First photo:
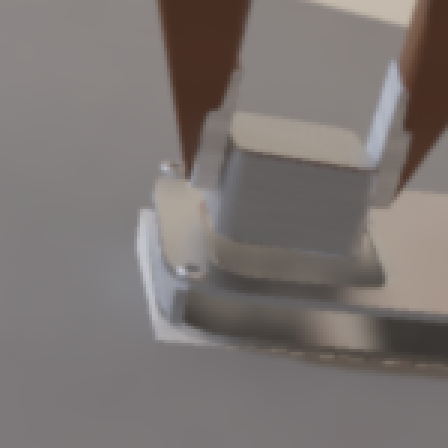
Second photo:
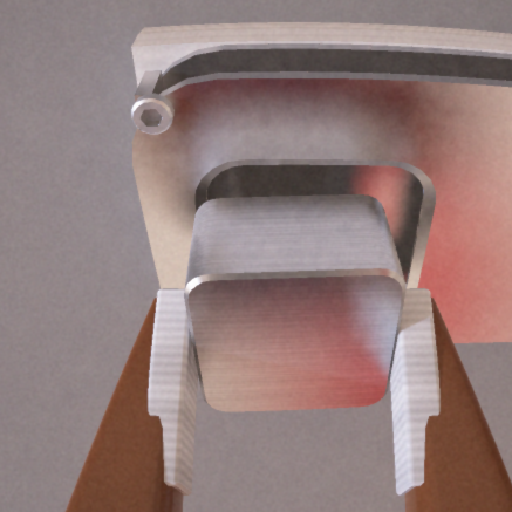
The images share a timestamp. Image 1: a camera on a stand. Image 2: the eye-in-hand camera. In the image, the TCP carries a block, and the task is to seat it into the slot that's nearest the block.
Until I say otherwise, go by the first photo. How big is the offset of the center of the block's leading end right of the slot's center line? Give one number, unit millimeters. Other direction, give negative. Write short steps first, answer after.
Leading end at (279, 225), slot at (295, 239)
Gap along the axis ≈ 3.6 mm
Pushed straight in, it lands at (276, 239)
Its miss has a component of 18.6 px left
Scale that way ≈ 4.23 px/mm
Offset = 18.6 / 4.23 = 4.4 mm
Answer: -4.4
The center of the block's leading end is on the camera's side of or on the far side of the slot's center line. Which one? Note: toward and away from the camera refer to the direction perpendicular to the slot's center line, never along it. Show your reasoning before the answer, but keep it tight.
The first photo: leading end at (279, 225), slot at (295, 239)
The second photo: leading end at (290, 268), slot at (314, 251)
Let g be the gap along the axis, d the offset away from the first photo's camera, and s the offset to the right in the first photo
s ≈ -4.4 mm
In the first photo it looks 2.5 mm out along the axis: 0.91 g + 0.41 d = 2.5
In the second photo it looks 3.1 mm out along the axis: 0.7 g - 0.69 d + 0.18 s = 3.1
Solving: g = 3.6 mm, d = -2.0 mm
Answer: camera's side
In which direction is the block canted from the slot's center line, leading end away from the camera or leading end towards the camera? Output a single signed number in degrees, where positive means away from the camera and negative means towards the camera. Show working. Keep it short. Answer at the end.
If it were straight, the block would be seen about 66° from end-on
It's seen about 72° from end-on
Its tail end leans 72 - 66 = 6° away from the camera, so its leading end points towards the camera
Answer: -6
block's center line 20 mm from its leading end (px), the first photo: (296, 145)
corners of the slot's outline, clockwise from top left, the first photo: (204, 195), (363, 212), (394, 287), (219, 269)
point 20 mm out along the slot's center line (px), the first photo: (310, 162)
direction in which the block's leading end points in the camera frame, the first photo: [-0.18, 0.94, 0.29]
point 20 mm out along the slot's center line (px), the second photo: (317, 332)
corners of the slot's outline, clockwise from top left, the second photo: (201, 169), (431, 170), (402, 316), (221, 316)
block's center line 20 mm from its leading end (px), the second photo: (295, 345)
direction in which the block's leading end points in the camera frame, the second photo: [-0.05, -0.66, 0.75]
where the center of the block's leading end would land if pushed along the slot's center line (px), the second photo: (290, 255)
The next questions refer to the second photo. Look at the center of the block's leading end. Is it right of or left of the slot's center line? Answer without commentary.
left
